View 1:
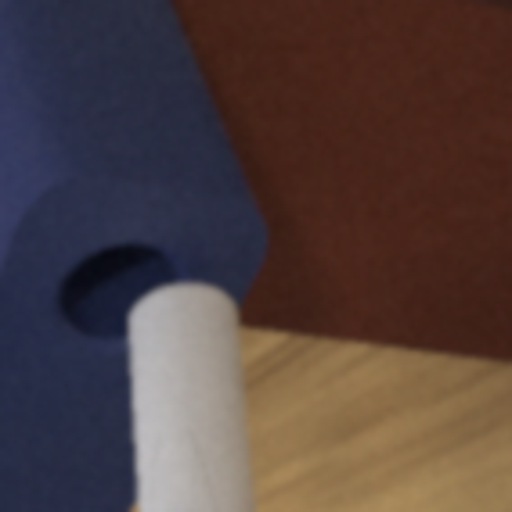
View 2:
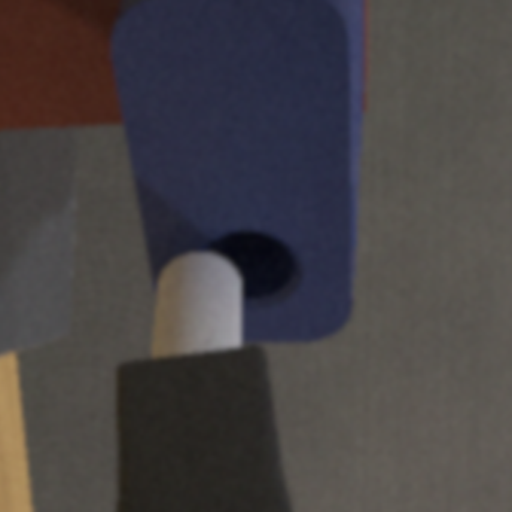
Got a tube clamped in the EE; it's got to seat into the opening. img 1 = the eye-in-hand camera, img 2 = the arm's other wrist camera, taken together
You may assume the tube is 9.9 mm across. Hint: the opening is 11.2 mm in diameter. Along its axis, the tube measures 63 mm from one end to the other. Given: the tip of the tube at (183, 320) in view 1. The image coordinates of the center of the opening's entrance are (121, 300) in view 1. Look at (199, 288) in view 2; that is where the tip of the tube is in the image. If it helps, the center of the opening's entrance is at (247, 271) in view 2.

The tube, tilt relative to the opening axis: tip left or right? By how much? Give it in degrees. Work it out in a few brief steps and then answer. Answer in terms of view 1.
Tip at (183, 320)
20 mm back along its center line: (196, 502)
If it were straight, that would be at (237, 476)
The difference has a component of 47.0 px left
At about 11.87 px/mm, that's 47.0 / 11.87 = 4.0 mm
Its back end leans asin(4.0 / 20) = 12° that way, so its tip points right
Answer: Right, 12 deg

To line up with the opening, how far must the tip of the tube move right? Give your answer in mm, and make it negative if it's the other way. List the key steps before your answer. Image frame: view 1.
Tip at (183, 320), opening at (121, 300)
Gap along the axis ≈ 2.3 mm
Pushed straight in, it lands at (177, 303)
Its miss has a component of 52.0 px right
Scale that way ≈ 10.94 px/mm
Offset = 52.0 / 10.94 = 4.8 mm
Answer: -4.8

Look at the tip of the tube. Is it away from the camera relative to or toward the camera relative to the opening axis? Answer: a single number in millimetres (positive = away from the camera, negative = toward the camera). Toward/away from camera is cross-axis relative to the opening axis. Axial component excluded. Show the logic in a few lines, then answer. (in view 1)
View 1: tip at (183, 320), opening at (121, 300)
View 2: tip at (199, 288), opening at (247, 271)
Let g be the gap along the axis, d the offset away from view 1's camera, and s the offset to the right in view 1
s ≈ 4.8 mm
In view 1 it looks 3.6 mm out along the axis: 0.67 g + 0.74 d - 0.02 s = 3.6
In view 2 it looks 2.6 mm out along the axis: 0.69 g - 0.51 d + 0.51 s = 2.6
Solving: g = 2.3 mm, d = 2.9 mm
Answer: 2.9

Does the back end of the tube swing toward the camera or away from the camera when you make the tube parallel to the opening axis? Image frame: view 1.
Toward
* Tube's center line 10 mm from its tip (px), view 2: (197, 336)
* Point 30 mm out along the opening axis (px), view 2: (223, 469)
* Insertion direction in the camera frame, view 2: [0.17, -0.79, 0.59]
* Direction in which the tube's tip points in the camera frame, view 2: [0.11, -0.65, 0.75]
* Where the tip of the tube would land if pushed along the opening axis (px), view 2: (201, 274)

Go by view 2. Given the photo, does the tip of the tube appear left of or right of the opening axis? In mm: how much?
Left, 5.3 mm

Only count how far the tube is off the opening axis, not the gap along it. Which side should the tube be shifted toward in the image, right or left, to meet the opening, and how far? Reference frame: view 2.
Right, 5.3 mm

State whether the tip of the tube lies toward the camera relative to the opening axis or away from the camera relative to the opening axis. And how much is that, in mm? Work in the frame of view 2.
Away, 1.5 mm

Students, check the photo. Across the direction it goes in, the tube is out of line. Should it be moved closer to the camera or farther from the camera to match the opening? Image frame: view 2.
Closer

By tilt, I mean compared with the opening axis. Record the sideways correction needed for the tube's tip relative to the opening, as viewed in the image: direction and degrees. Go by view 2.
Right, 4°

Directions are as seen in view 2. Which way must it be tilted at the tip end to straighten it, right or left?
right
